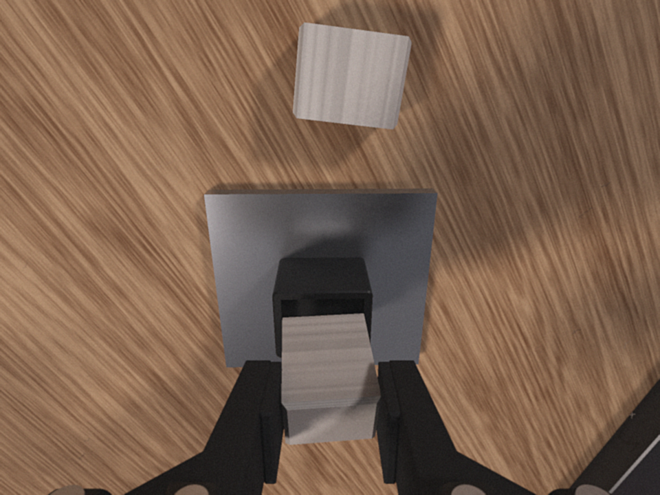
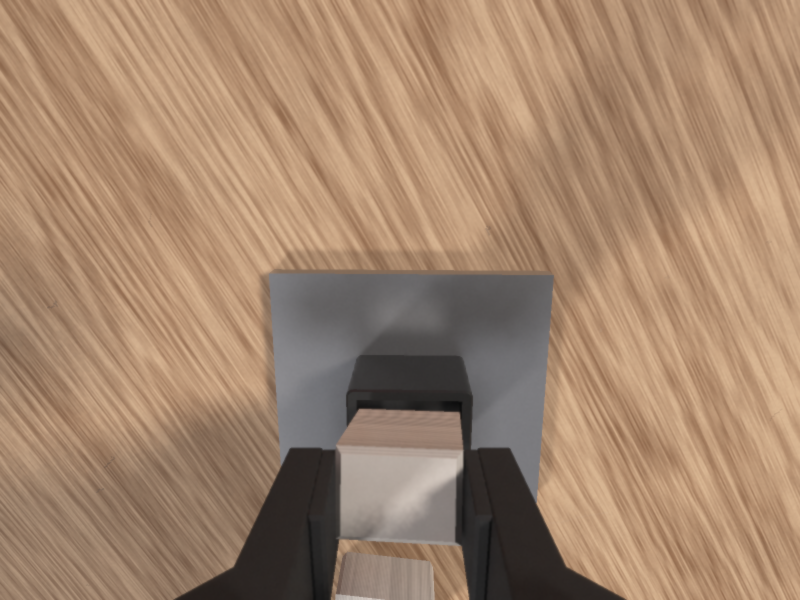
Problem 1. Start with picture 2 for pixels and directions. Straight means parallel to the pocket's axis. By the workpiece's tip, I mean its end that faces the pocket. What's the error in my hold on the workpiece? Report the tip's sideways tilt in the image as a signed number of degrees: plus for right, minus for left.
4°
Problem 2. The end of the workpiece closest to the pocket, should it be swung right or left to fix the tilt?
It should be swung left.
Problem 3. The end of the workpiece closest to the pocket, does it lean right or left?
It leans right.
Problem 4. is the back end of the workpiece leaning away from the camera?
no
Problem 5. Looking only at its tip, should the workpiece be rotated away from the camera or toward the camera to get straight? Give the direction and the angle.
Toward the camera, 12°
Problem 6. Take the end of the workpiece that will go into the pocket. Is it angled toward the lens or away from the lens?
Away from the lens
